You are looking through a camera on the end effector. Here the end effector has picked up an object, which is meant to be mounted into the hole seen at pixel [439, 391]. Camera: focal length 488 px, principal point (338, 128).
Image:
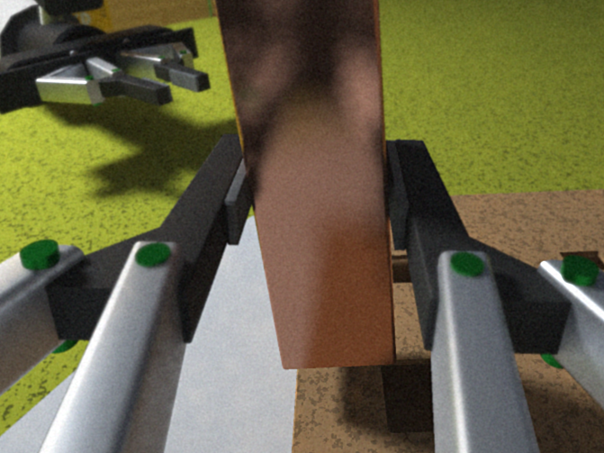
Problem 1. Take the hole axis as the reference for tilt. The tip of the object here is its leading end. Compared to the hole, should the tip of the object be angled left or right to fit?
Left.
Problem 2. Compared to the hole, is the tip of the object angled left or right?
Right.
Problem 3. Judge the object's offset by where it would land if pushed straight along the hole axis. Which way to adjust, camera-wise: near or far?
Near.
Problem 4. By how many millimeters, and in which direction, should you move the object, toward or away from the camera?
5 mm toward the camera
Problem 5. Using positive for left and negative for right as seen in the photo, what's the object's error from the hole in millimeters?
+24 mm
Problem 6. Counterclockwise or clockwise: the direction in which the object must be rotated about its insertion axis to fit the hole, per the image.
counterclockwise
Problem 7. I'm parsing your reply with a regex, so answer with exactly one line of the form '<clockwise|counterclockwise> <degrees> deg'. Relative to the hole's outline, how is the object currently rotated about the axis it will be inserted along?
clockwise 1.9 deg
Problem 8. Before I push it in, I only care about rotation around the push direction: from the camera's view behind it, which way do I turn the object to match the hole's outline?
Counterclockwise
